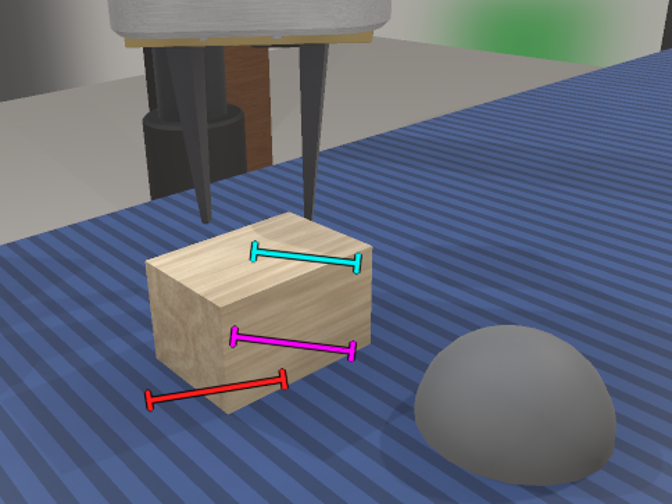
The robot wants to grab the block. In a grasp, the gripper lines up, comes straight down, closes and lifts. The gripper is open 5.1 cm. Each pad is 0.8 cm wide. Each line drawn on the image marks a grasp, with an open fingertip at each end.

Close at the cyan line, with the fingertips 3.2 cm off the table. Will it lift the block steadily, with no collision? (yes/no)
no
